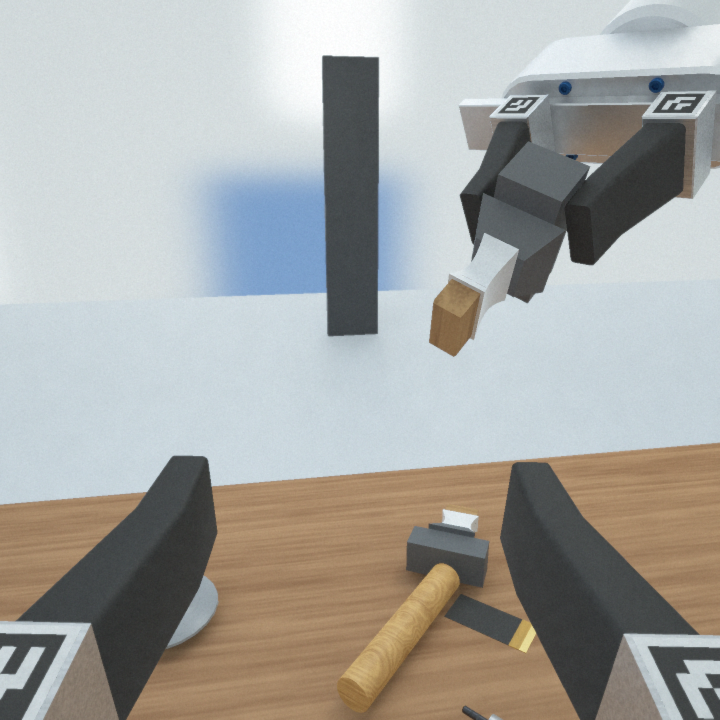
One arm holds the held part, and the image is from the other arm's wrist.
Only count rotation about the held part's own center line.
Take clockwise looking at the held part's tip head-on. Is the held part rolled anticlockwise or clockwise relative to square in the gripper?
clockwise

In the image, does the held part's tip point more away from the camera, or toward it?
toward
